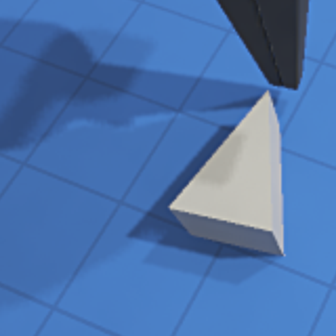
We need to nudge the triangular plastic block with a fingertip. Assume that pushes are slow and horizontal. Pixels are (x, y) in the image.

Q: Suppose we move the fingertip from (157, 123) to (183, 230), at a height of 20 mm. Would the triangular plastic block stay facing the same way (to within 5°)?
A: No
